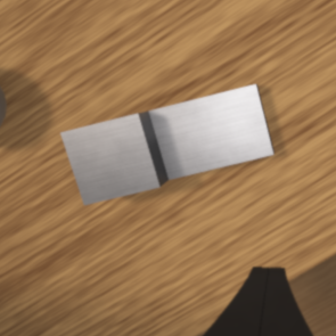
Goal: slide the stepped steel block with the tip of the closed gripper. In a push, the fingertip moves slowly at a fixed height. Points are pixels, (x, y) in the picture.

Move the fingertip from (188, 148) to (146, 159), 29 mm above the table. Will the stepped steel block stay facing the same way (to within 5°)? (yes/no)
yes
